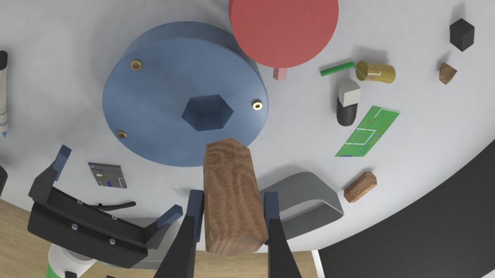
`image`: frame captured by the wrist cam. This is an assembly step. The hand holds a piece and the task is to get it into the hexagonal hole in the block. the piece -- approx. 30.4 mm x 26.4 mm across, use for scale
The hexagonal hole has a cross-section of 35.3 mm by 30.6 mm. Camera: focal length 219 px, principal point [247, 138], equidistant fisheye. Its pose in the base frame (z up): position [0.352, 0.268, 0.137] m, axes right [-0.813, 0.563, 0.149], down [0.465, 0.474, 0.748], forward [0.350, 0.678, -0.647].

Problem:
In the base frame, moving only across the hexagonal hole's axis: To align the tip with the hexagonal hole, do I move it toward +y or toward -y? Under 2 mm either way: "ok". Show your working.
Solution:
Move to the right ≈ -10.0 mm, along [-0.79, 0.61, 0.00]
Move further from the camera ≈ -12.3 mm, along [0.61, 0.79, 0.00]
y: -10.0 × 0.61 + -12.3 × 0.79 = -15.8 mm
So: -y
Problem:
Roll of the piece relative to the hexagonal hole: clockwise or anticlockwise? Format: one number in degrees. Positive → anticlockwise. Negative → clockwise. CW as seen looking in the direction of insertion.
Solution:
13
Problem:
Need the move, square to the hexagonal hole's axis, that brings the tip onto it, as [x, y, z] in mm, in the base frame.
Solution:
[0.3, -15.8, 0.0]
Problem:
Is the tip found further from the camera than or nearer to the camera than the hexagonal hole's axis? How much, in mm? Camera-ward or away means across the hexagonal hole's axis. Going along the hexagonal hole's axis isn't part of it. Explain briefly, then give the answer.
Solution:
Tip at [225, 154], hexagonal hole at [207, 114]
Gap along the axis ≈ 24.7 mm
Pushed straight in, it lands at [222, 126]
Its miss has a component of 13.1 px further from the camera
Scale that way ≈ 1.07 px/mm
Offset = 13.1 / 1.07 = 12.2 mm
So: further, 12.2 mm
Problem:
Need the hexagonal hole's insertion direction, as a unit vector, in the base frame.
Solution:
[0.00, 0.00, -1.00]
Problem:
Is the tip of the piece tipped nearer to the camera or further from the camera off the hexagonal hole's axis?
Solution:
further
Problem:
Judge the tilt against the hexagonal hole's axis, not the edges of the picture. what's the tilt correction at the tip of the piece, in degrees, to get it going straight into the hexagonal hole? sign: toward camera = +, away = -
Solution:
+7°
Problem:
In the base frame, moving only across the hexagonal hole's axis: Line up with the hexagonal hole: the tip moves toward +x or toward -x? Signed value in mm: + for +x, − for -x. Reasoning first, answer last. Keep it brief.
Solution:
Move to the right ≈ -10.0 mm, along [-0.79, 0.61, 0.00]
Move further from the camera ≈ -12.3 mm, along [0.61, 0.79, 0.00]
x: -10.0 × -0.79 + -12.3 × 0.61 = 0.4 mm
So: 0.4
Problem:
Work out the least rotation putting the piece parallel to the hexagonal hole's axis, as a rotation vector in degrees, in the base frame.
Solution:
[-6, 4, 0]
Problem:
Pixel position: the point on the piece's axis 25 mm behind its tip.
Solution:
[229, 186]
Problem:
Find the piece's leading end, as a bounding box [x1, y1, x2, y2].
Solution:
[205, 138, 246, 167]
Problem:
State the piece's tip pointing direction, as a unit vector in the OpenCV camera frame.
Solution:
[-0.14, -0.66, 0.74]
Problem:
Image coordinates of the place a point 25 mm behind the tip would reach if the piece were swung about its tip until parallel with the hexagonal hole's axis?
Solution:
[230, 189]
